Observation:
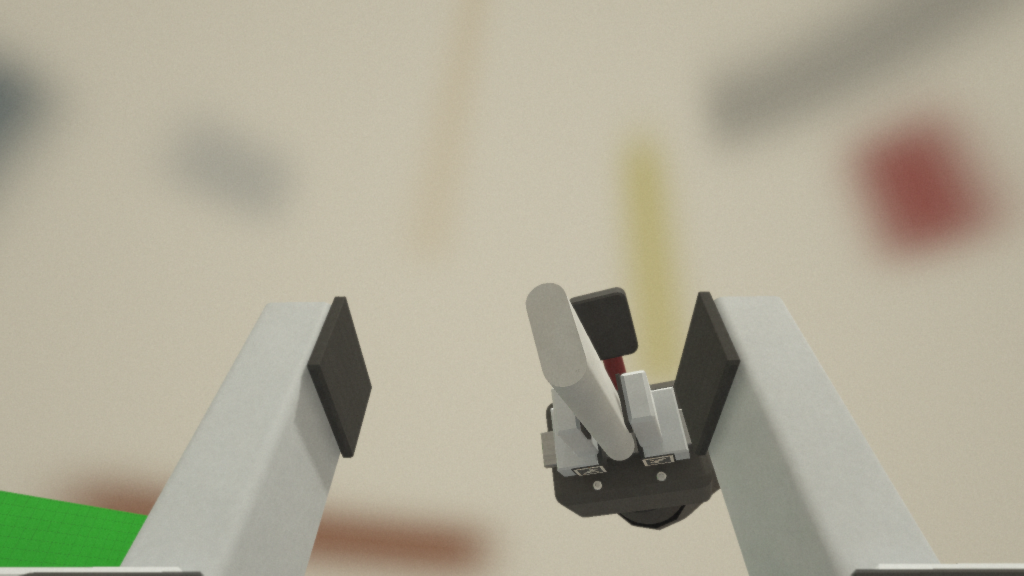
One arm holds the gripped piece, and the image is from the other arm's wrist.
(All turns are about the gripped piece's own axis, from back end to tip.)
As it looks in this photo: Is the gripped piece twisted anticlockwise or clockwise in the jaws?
anticlockwise
